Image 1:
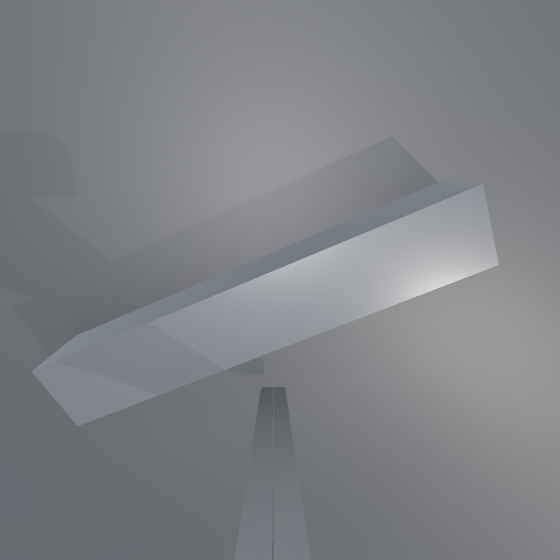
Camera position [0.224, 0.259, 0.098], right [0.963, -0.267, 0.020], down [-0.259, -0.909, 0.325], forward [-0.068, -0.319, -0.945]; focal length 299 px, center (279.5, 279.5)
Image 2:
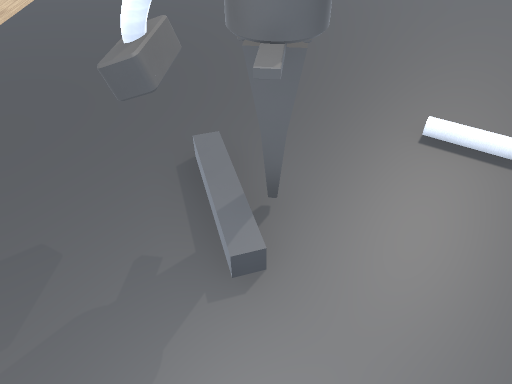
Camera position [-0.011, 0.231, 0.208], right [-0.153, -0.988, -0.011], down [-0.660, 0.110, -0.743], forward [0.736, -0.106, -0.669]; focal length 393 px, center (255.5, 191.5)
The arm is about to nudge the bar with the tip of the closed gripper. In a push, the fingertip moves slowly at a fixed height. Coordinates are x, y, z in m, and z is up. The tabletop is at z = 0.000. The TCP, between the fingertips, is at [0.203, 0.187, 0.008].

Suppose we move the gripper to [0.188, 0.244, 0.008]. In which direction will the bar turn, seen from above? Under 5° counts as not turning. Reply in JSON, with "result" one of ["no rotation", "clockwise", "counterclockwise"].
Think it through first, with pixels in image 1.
The push goes from [273, 393] to [174, 257].
In image 1, it goes mostly up.
The center of mass is at [256, 305].
The push's line passes left of the center of mass.
Pushing up, left of the center of mass, turns it clockwise.
Answer: {"result": "clockwise"}

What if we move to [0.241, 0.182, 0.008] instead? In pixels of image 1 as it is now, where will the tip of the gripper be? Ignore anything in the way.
[376, 379]

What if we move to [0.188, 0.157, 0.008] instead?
[257, 461]
